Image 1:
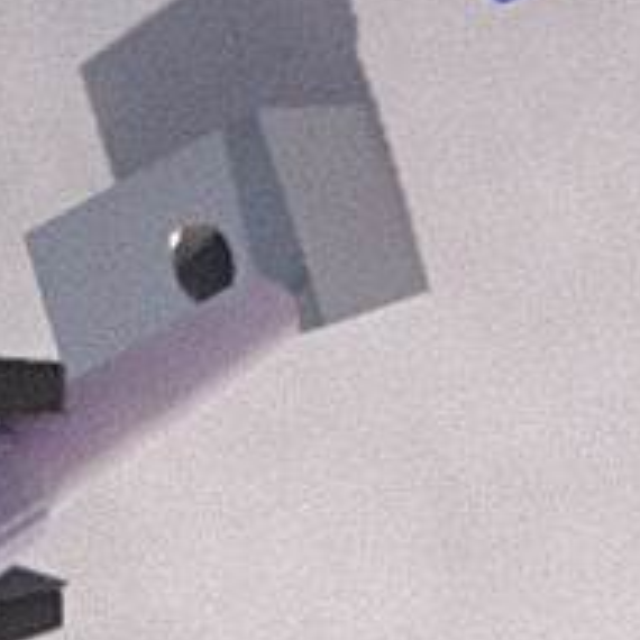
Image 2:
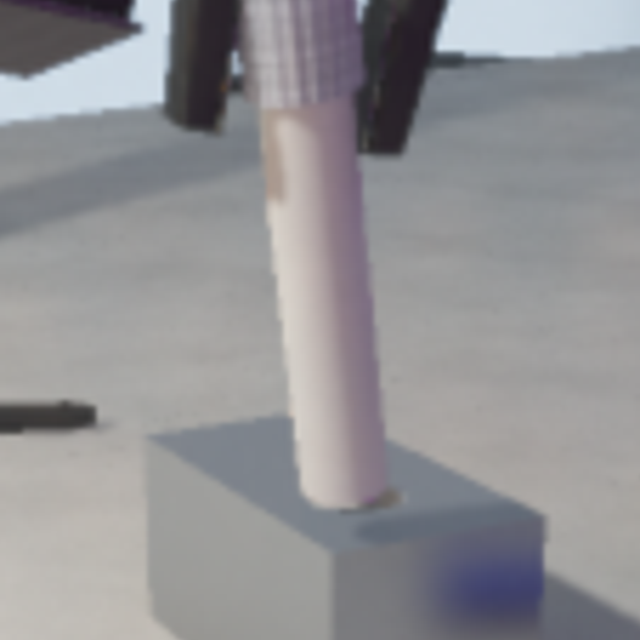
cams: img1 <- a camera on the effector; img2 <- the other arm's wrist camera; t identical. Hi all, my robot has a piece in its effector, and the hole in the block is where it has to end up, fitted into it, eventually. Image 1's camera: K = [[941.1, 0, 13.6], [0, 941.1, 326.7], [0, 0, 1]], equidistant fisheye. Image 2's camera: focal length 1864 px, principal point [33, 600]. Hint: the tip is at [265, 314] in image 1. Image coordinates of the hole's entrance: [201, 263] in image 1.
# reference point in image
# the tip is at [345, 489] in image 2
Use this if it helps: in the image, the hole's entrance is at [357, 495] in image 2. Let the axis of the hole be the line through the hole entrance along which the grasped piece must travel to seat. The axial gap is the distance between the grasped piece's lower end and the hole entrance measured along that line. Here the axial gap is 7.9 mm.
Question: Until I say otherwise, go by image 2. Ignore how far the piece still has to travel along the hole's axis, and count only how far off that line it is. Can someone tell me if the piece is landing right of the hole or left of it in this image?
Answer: It's landing left of it.

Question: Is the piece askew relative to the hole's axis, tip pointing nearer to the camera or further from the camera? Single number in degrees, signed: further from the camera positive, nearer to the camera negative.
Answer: +10

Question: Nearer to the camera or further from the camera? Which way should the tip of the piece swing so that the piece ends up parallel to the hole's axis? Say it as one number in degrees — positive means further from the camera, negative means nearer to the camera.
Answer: -10

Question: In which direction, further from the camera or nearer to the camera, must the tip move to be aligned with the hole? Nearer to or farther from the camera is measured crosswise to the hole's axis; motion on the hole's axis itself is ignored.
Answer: Further

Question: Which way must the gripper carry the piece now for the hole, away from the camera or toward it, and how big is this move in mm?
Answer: Away from the camera, 21.6 mm.

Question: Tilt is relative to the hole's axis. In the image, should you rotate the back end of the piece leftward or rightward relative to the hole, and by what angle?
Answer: Rightward, 6°

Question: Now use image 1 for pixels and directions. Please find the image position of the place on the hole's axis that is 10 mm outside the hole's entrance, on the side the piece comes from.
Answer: [162, 272]

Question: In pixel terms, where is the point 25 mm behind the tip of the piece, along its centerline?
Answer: [177, 372]

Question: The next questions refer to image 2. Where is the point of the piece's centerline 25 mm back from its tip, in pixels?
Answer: [329, 337]

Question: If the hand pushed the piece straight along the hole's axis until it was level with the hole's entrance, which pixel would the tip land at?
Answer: [345, 539]

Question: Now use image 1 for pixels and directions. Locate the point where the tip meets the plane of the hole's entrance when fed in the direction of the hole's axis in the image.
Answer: [294, 305]

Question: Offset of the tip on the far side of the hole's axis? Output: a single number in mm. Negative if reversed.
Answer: -18.7
